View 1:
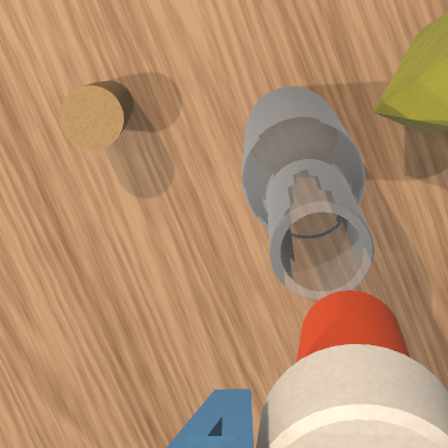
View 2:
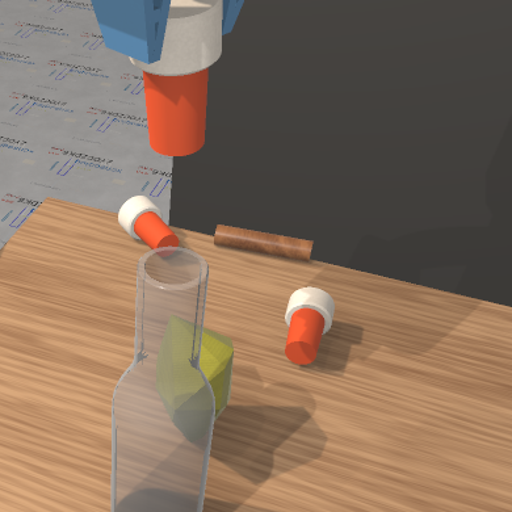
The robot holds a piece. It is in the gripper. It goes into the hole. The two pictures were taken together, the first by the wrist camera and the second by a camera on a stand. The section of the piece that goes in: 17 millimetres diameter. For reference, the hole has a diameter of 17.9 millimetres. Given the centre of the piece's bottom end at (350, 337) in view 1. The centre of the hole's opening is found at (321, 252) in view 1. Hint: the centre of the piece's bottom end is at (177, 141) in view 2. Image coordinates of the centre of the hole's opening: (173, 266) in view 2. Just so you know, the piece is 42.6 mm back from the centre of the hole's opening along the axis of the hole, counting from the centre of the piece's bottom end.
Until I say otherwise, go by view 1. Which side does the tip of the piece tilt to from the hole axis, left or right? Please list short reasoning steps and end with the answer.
Tip at (350, 337)
20 mm back along its center line: (356, 408)
If it were straight, that would be at (371, 412)
The difference has a component of 12.8 px left
At about 7.89 px/mm, that's 12.8 / 7.89 = 1.6 mm
Its back end leans asin(1.6 / 20) = 5° that way, so its tip points right
Answer: Right
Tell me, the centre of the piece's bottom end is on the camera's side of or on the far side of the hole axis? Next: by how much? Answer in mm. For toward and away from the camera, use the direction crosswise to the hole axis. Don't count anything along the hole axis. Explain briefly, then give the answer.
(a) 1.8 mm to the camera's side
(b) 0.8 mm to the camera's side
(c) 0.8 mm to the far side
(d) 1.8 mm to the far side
View 1: tip at (350, 337), hole at (321, 252)
View 2: tip at (177, 141), hole at (173, 266)
Let g be the gap along the axis, d the offset away from view 1's camera, and s the offset to the right in view 1
s ≈ 1.1 mm
In view 1 it looks 13.6 mm out along the axis: 0.36 g + 0.93 d - 0.01 s = 13.6
In view 2 it looks 35.0 mm out along the axis: 0.8 g - 0.24 d + 0.55 s = 35.0
Solving: g = 42.5 mm, d = -1.8 mm
Answer: a
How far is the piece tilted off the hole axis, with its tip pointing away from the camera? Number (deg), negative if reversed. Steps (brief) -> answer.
Tip at (350, 337)
20 mm back along its center line: (356, 408)
If it were straight, that would be at (371, 412)
The difference has a component of 6.7 px towards the camera
At about 7.2 px/mm, that's 6.7 / 7.2 = 0.9 mm
Its back end leans asin(0.9 / 20) = 3° that way, so its tip points away from the camera
Answer: 3
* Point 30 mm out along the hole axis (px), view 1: (337, 314)
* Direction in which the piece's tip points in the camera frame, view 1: [0.12, -0.16, 0.98]
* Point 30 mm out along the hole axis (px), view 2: (178, 183)
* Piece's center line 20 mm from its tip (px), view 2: (175, 75)
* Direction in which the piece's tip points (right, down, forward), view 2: [0.08, 0.73, 0.68]
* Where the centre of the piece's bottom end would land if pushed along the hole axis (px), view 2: (169, 263)
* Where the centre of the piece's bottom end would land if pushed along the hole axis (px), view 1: (324, 242)
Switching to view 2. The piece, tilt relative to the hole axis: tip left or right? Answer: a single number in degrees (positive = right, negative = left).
4
